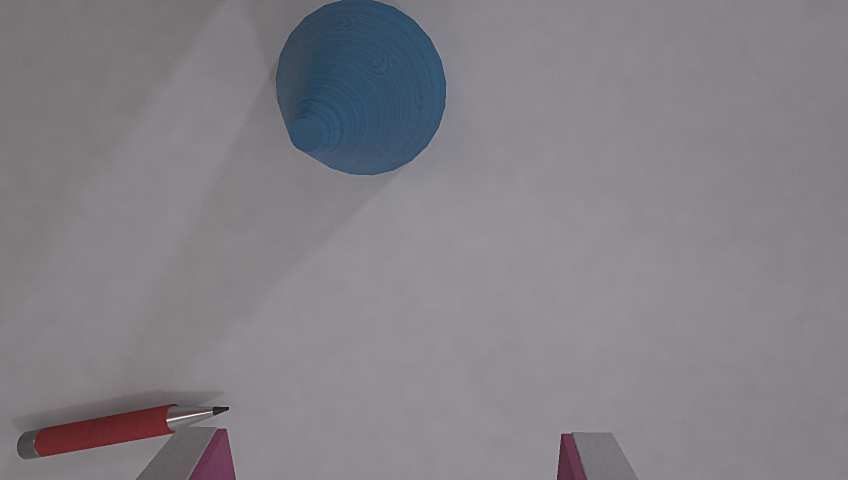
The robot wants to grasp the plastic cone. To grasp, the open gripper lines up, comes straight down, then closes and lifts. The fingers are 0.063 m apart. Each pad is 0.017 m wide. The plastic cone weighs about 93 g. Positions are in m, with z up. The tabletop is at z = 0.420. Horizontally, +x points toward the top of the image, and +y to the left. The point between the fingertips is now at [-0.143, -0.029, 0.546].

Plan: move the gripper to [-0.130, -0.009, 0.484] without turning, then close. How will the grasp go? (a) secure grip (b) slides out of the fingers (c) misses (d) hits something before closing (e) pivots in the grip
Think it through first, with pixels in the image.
Open fingertips: [240, 268] and [453, 268]
Their height above the table: 0.064 m
Way in: clear.
Between the pads: nothing. They close 0.024 m to the side of it.
Answer: c

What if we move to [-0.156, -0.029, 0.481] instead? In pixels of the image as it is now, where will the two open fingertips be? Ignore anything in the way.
[313, 340] and [513, 341]
